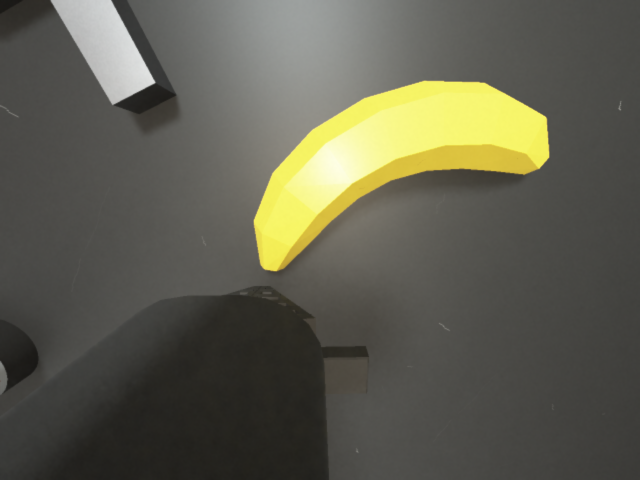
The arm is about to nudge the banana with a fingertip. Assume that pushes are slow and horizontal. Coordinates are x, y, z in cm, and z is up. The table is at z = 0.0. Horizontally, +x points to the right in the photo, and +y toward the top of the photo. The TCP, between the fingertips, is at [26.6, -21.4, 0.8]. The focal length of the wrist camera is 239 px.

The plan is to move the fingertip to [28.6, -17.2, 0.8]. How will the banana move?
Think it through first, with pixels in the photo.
The push goes from [262, 297] to [298, 219].
In the photo, it goes mostly up.
The center of mass is at [383, 161].
The push's line passes left of the center of mass.
Pushing up, left of the center of mass, turns it clockwise.
Answer: It slides, and turns clockwise by about 15° (seen from above).

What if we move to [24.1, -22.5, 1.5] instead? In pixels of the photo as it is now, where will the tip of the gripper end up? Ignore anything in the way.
[211, 324]

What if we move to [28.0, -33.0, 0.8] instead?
[294, 457]
